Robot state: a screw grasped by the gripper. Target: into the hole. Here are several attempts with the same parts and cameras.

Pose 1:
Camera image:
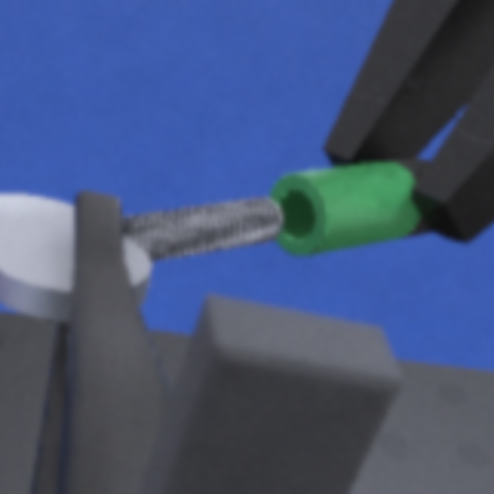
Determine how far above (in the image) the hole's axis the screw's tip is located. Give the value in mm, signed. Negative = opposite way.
0.0
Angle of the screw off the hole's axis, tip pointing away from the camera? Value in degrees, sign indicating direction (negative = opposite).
0
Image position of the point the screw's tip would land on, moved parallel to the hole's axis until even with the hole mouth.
(295,215)

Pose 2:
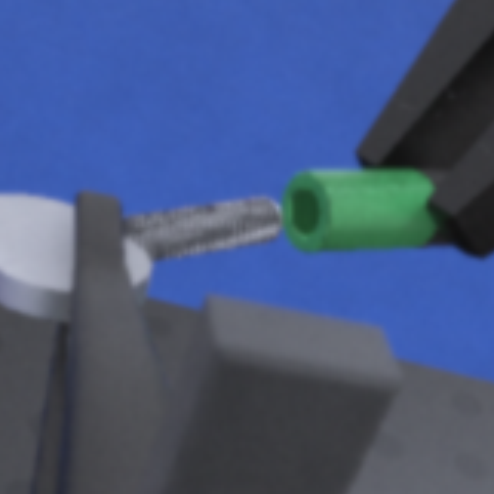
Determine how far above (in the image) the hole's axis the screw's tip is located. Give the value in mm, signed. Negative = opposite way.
-1.2
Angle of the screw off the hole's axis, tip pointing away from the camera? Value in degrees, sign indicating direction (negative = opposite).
10
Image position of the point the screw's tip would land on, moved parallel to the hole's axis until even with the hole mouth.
(323,218)
